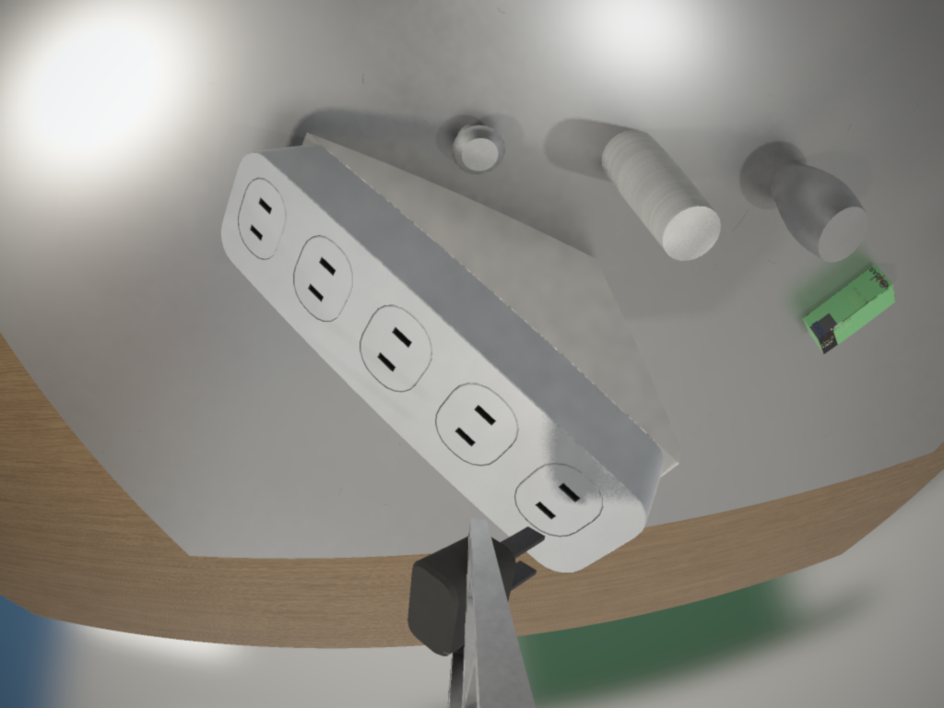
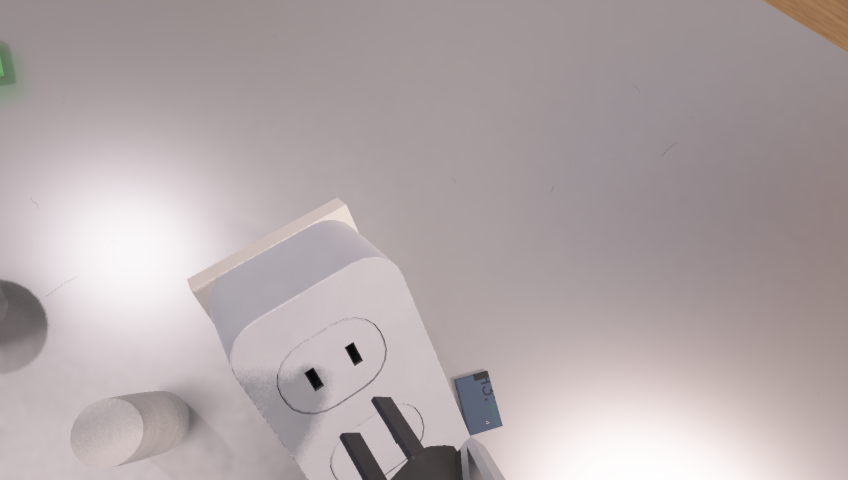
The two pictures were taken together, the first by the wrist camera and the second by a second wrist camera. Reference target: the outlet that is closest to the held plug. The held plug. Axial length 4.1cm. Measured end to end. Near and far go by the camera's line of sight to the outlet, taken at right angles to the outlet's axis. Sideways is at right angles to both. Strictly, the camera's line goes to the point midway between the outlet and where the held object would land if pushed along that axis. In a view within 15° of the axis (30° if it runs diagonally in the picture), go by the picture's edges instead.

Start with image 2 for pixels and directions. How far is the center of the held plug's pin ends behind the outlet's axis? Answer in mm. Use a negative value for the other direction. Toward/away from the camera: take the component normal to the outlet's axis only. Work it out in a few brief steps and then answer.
Image 2: tip at (364, 415), outlet at (334, 366)
Image 1: tip at (532, 550), outlet at (557, 501)
Let g be the gap along the axis, d the offset away from image 2's camera, and s the offset to the right in image 2
s ≈ -0.5 mm
In image 2 it looks 14.0 mm out along the axis: 0.63 g + 0.78 d = 14.0
In image 1 it looks 15.8 mm out along the axis: 0.69 g - 0.18 d + 0.7 s = 15.8
Solving: g = 23.2 mm, d = -0.8 mm
Final answer: -0.8
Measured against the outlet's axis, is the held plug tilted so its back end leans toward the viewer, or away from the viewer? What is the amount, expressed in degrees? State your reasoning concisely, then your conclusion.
Tip at (364, 415)
10 mm back along its center line: (384, 449)
If it were straight, that would be at (381, 441)
The difference has a component of 10.3 px away from the viewer
At about 2.99 px/mm, that's 10.3 / 2.99 = 3.4 mm
Its back end leans asin(3.4 / 10) = 20° that way, so its tip points toward the viewer
Final answer: 20 deg away
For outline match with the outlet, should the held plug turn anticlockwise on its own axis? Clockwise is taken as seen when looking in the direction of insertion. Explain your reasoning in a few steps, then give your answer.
Across its tip, its midline runs from (347, 435) to (382, 395)
Matched to the outlet, that would run from (338, 432) to (389, 399)
So it's rolled about 34° anticlockwise
Final answer: no
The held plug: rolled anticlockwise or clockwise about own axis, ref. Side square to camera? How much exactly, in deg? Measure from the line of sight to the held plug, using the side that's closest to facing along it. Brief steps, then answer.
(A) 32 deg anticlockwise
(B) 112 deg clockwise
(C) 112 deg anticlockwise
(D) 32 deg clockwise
Across its tip, its midline runs from (347, 435) to (382, 395)
Square to the camera, that would run from (339, 432) to (389, 399)
So it's rolled about 32° anticlockwise
Final answer: A
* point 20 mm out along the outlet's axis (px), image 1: (533, 541)
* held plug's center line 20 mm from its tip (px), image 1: (487, 578)
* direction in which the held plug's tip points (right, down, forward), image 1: [0.69, -0.11, 0.72]
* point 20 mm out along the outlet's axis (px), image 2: (362, 408)
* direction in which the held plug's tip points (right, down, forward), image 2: [-0.54, -0.61, 0.58]
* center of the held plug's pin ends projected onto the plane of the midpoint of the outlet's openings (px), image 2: (331, 365)
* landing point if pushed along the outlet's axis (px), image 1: (560, 502)
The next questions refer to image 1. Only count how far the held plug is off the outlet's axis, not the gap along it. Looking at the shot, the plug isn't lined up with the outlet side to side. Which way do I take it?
Left
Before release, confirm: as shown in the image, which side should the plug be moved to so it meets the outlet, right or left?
Left
